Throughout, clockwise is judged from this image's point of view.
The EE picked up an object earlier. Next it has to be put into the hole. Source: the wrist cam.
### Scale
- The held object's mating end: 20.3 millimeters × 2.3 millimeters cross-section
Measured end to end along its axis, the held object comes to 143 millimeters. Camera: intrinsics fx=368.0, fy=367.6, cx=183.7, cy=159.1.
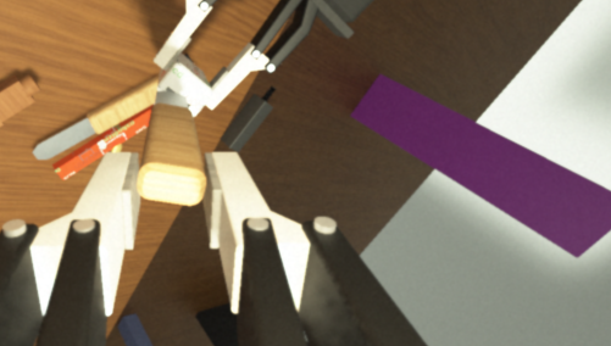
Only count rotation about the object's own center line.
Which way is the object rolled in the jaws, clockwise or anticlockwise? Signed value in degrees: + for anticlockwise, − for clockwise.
-10.3
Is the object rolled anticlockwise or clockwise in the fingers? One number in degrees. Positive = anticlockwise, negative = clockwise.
-10.3
